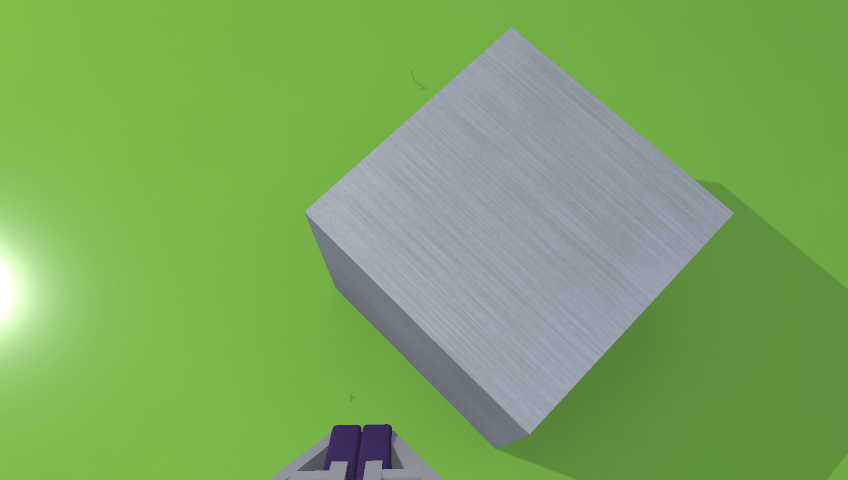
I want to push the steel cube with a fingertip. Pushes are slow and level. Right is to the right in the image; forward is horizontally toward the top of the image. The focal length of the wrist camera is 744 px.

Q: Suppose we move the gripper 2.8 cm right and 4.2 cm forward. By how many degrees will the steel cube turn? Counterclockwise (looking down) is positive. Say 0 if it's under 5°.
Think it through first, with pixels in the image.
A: The push goes from [363, 459] to [500, 249].
In the image, it goes mostly up.
The center of mass is at [502, 256]. Projected to the push's height, it's at [509, 238].
The push's line passes through the center of mass.
Pushing up, through the center of mass, slides it with almost no turn.
Answer: 0
